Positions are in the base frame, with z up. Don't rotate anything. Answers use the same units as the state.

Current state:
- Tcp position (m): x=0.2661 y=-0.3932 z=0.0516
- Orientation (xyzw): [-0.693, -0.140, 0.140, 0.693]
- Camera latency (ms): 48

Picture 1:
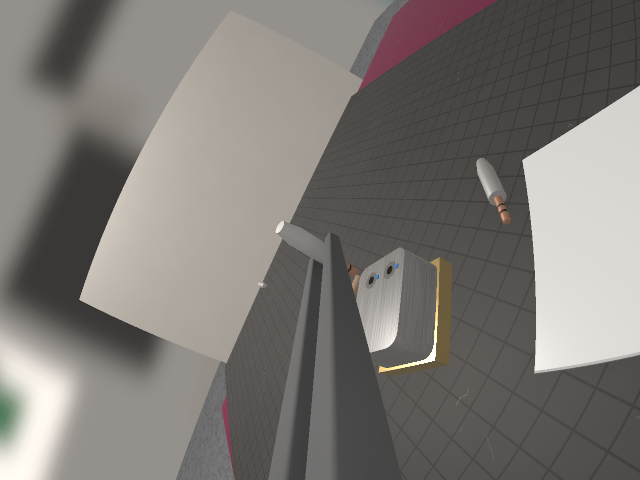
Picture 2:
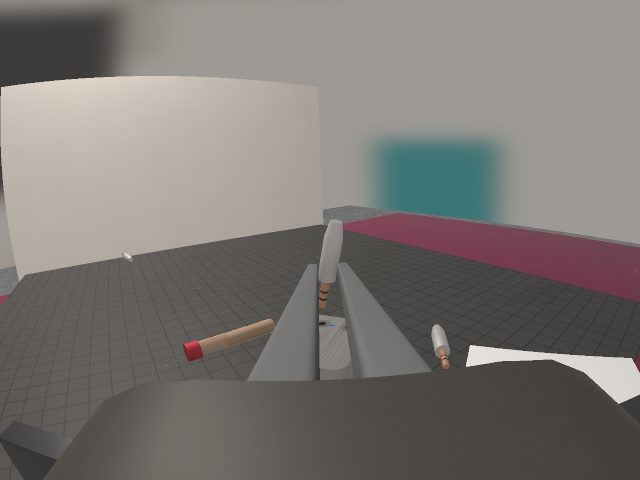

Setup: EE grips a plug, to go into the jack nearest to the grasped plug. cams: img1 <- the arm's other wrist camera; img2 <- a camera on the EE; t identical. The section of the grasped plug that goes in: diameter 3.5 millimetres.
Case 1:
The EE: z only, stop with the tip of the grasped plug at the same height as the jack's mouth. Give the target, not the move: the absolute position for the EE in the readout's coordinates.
x=0.2661 y=-0.3932 z=0.0435

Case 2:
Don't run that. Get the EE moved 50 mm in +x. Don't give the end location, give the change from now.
x=0.0500 y=0.0000 z=0.0000
